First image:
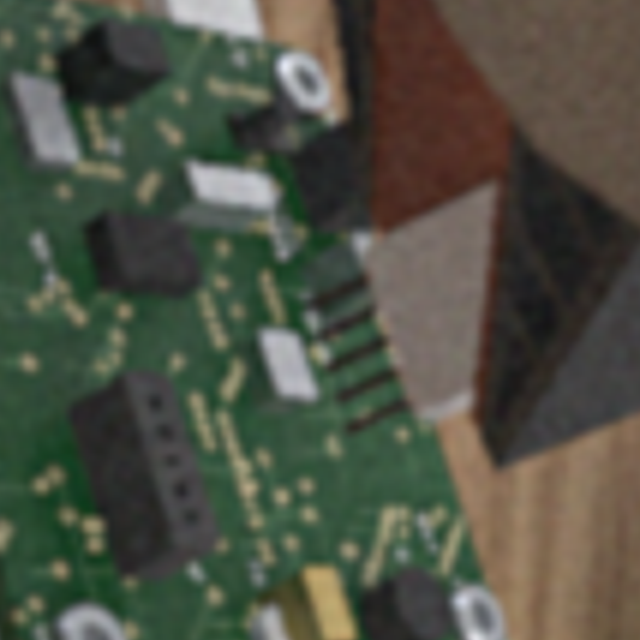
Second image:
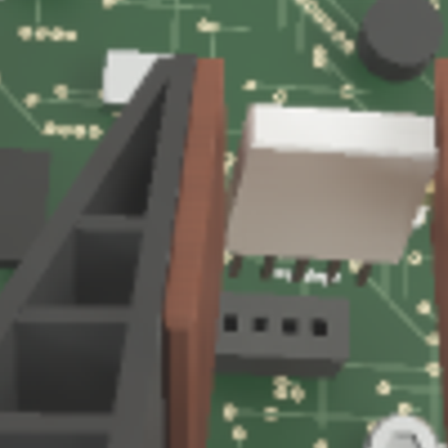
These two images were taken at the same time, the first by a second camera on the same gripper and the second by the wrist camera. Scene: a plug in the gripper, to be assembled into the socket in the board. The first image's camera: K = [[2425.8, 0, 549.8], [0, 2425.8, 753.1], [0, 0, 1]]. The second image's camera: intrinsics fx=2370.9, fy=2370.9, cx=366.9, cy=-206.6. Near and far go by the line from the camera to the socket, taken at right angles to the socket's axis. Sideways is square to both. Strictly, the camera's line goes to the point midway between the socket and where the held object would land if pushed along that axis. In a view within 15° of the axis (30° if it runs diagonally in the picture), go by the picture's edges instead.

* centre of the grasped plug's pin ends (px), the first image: [326, 369]
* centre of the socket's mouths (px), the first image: [173, 459]
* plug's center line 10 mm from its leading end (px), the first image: [435, 317]
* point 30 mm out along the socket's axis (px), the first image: [437, 300]
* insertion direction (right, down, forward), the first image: [-0.75, 0.32, 0.58]
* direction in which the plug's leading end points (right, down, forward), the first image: [-0.86, 0.33, 0.39]
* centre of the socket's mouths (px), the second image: [260, 324]
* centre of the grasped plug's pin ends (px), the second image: [296, 277]
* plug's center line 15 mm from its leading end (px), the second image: [327, 183]
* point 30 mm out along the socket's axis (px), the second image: [313, 228]
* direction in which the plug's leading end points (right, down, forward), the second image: [-0.18, 0.62, 0.76]
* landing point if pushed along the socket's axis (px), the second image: [265, 333]
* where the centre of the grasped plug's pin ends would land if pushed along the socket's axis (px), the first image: [168, 464]
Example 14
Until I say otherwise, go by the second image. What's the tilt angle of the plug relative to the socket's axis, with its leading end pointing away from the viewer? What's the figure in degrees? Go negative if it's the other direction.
-12
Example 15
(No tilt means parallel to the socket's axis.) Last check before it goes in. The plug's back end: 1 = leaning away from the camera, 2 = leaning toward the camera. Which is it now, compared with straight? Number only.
1
